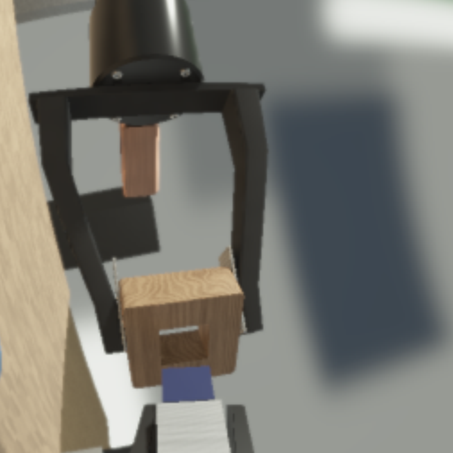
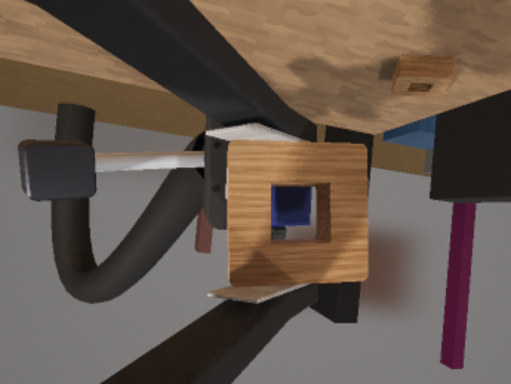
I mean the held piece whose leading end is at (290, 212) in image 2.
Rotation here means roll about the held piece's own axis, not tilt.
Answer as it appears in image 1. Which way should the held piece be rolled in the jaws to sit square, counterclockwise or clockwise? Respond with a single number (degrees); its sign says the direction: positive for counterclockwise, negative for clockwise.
0
